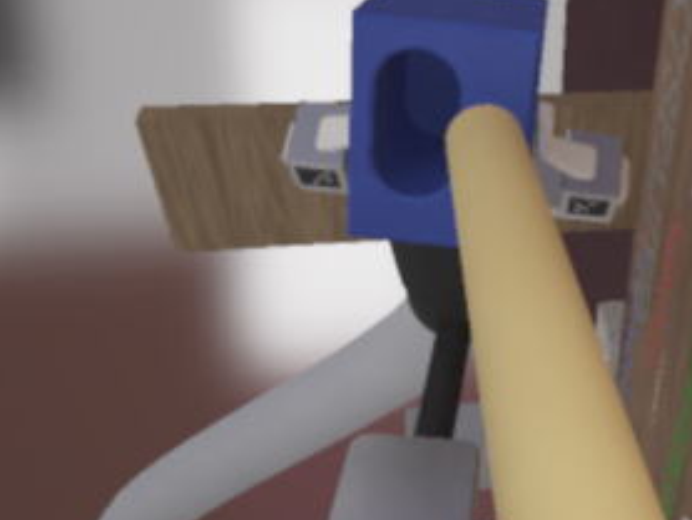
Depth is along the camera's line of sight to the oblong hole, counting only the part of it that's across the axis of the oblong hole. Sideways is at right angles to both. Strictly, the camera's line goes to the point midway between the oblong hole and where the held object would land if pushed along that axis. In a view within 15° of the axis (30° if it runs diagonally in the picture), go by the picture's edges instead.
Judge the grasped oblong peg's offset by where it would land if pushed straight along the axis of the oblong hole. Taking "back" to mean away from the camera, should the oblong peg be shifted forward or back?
forward

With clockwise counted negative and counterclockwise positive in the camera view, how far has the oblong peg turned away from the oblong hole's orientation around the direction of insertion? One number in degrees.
+15°

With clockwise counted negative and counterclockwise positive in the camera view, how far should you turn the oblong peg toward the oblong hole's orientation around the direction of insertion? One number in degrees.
-15°

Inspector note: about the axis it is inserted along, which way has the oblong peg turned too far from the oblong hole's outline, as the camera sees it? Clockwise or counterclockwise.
counterclockwise

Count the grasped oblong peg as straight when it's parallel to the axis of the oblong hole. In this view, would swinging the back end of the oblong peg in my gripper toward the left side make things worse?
No

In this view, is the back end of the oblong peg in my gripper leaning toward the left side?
No

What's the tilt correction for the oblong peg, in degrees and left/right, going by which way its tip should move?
10° right

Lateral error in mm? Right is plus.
19.9 mm

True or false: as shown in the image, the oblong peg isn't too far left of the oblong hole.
True
